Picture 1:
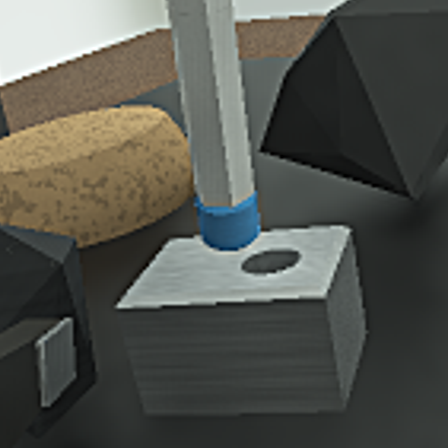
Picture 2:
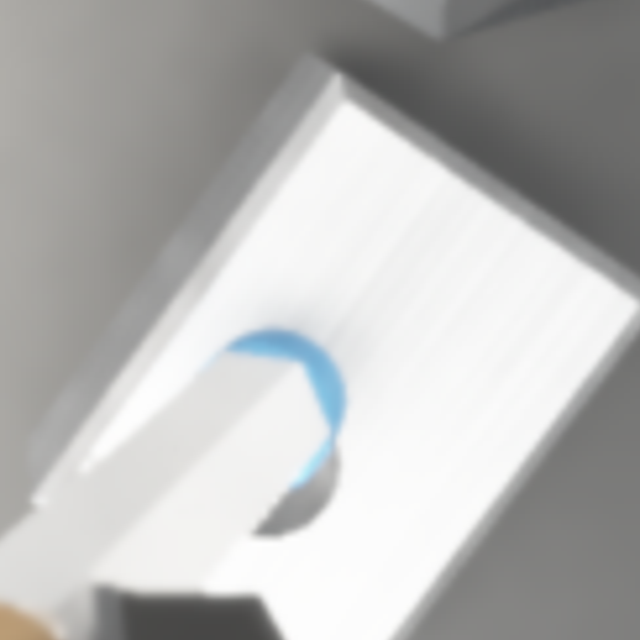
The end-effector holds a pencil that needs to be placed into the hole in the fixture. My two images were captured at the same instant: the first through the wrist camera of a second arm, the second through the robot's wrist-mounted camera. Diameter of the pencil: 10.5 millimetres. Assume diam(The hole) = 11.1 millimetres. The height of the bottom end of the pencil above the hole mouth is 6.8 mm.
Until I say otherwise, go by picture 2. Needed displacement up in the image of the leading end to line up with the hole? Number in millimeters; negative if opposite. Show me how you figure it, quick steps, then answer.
Leading end at [275, 398], hole at [266, 467]
Gap along the axis ≈ 6.8 mm
Pushed straight in, it lands at [267, 382]
Its miss has a component of 85.4 px up in the image
Scale that way ≈ 13.3 px/mm
Offset = 85.4 / 13.3 = 6.4 mm
=> -6.4
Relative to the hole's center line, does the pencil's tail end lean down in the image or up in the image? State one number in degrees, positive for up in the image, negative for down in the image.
0
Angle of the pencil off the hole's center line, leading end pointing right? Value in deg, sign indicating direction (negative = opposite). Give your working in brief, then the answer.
Leading end at [275, 398]
50 mm back along its center line: [130, 547]
If it were straight, that would be at [358, 559]
The difference has a component of 226.0 px left
At about 18.15 px/mm, that's 226.0 / 18.15 = 12.5 mm
Its tail end leans asin(12.5 / 50) = 14° that way, so its leading end points right
=> 14
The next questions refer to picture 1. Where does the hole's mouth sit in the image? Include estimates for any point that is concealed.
[271, 261]
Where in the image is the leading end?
[231, 237]
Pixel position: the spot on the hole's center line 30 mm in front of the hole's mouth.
[239, 102]
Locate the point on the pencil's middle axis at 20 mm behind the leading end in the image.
[217, 138]
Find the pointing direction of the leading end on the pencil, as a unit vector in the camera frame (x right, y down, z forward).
[0.10, 0.79, 0.60]
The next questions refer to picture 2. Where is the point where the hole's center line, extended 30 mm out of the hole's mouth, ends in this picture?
[308, 561]
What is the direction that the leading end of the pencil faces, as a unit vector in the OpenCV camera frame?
[0.33, -0.17, 0.93]
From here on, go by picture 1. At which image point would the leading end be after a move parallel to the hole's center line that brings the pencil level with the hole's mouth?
[238, 271]
